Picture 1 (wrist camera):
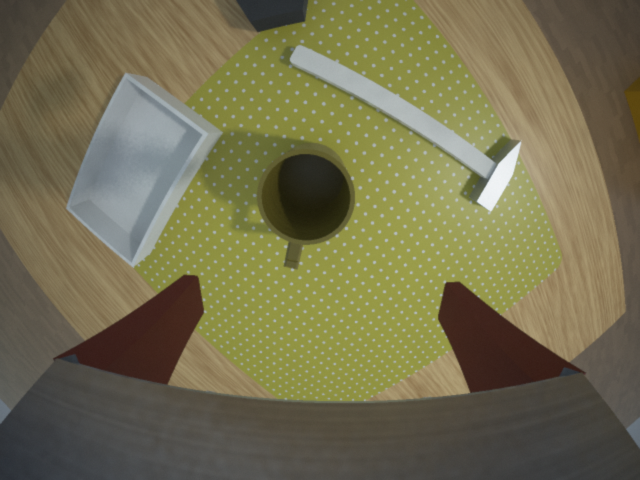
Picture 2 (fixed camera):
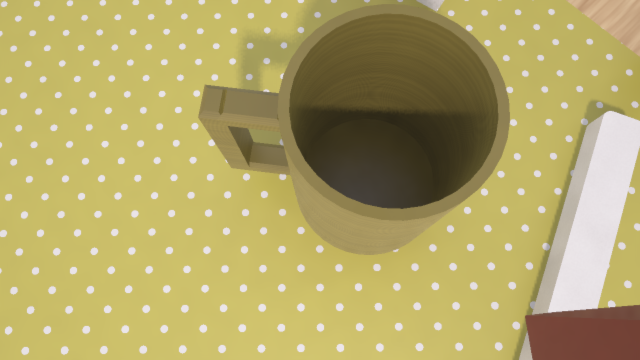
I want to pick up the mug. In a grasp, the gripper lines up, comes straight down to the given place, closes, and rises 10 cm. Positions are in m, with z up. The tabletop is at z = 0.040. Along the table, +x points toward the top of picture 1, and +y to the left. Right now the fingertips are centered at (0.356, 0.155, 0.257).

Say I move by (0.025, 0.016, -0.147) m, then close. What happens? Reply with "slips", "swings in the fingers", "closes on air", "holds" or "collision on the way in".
holds

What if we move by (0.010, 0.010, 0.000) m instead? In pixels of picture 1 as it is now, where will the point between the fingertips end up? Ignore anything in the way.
(292, 275)

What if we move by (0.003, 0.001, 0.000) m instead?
(318, 293)
